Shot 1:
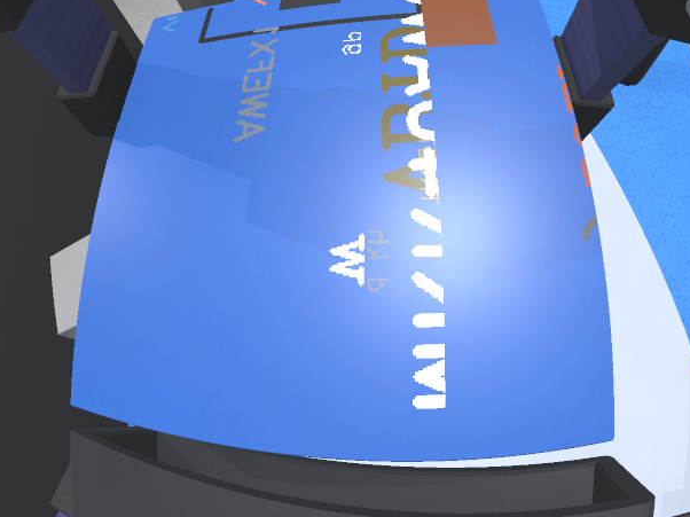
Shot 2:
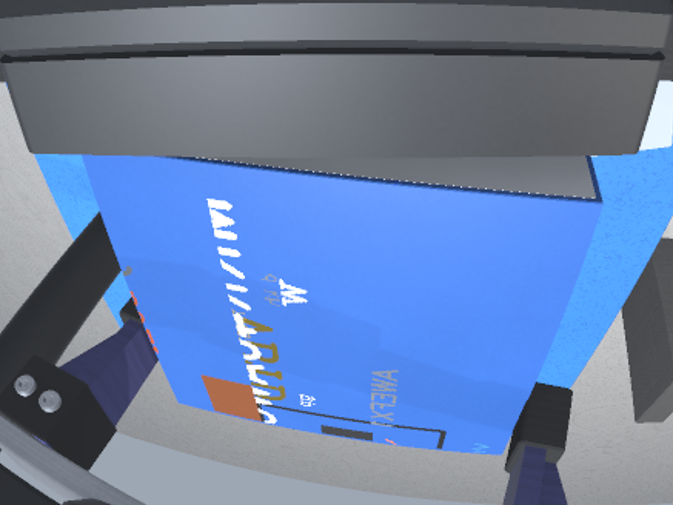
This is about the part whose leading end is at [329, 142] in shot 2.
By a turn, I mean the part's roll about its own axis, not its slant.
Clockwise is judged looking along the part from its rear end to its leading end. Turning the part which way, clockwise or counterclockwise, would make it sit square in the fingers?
counterclockwise

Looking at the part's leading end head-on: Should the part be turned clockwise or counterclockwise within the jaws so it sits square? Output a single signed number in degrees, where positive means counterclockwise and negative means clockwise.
-10

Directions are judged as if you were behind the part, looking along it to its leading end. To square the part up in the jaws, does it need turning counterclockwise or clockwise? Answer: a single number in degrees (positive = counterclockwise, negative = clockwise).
10

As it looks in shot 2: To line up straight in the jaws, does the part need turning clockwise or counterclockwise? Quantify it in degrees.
clockwise, 10 degrees
